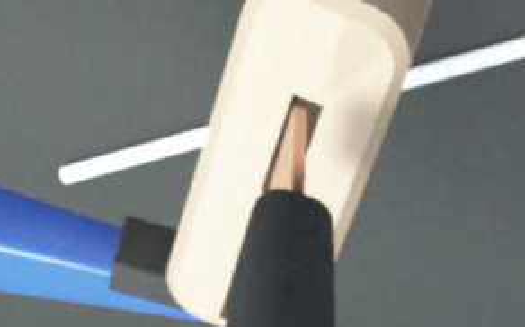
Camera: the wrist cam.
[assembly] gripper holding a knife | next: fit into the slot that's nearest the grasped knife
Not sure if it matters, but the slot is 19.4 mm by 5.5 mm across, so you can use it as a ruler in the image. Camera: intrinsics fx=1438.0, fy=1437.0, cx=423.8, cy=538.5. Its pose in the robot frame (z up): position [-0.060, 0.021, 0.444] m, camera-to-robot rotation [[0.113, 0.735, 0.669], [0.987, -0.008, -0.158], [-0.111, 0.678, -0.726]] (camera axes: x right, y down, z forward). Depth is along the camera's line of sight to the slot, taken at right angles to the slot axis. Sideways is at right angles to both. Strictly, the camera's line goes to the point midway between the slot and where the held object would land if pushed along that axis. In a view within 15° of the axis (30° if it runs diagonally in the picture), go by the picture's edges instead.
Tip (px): (287, 137)
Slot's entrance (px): (291, 149)
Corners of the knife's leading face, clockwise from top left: (294, 105), (299, 107), (280, 168), (275, 167)
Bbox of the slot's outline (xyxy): [260, 93, 323, 202]
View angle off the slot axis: 30.1°
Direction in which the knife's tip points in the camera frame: [-0.06, -0.58, 0.81]
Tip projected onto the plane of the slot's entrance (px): (302, 103)
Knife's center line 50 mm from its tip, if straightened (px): (208, 312)
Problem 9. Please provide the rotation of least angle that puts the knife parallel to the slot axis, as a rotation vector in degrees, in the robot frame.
[12, 5, 0]
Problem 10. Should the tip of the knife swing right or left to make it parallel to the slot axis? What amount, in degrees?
Right, 7.3°
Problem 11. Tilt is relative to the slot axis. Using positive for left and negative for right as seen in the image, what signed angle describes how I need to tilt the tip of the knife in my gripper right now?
-7.3°
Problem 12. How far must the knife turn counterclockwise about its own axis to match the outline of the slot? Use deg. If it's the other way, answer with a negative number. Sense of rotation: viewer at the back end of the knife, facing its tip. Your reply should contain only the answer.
-1.3
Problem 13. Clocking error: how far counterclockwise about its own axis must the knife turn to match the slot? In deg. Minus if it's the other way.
-1.3
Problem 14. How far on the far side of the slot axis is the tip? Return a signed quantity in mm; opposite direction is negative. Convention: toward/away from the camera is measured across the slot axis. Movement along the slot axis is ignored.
-8.6
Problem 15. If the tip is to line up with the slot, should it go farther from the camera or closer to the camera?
Farther
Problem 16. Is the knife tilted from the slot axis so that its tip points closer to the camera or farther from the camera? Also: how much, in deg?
Farther, 10.9°
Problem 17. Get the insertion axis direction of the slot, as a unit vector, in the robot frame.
[0.01, 0.03, -1.00]
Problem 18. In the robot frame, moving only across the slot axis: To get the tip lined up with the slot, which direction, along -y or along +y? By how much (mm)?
-y, 3.4 mm
